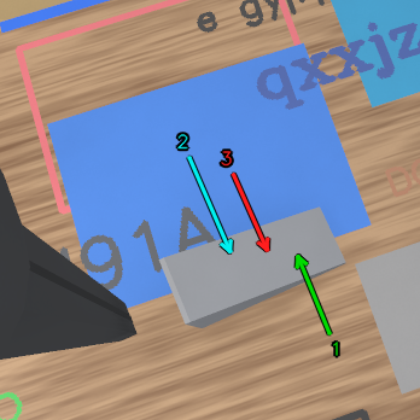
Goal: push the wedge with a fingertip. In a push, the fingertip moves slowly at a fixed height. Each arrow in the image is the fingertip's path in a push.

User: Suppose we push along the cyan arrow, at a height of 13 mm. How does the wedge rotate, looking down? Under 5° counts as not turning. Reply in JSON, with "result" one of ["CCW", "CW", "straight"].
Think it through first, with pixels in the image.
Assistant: The push goes from [189, 157] to [230, 251].
In the image, it goes mostly down.
The center of mass is at [239, 272].
The push's line passes through the center of mass.
Pushing down, through the center of mass, slides it with almost no turn.
Answer: {"result": "straight"}
